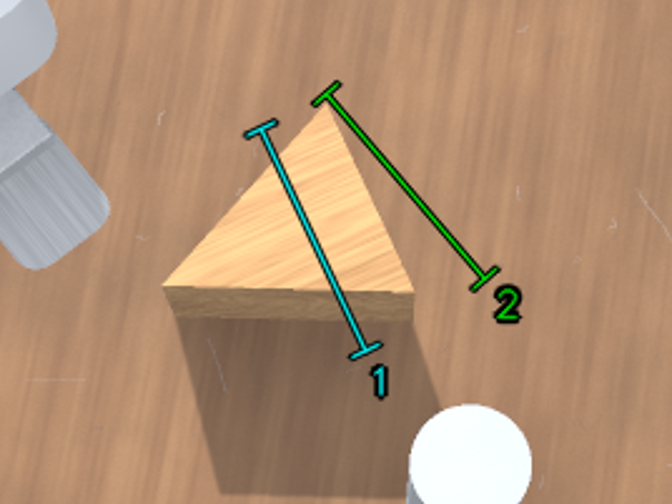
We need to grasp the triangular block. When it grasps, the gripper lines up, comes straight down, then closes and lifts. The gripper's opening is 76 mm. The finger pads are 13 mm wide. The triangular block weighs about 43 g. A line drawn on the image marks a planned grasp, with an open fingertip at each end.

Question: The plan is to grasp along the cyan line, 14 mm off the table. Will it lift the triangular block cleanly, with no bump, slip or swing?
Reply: Yes.
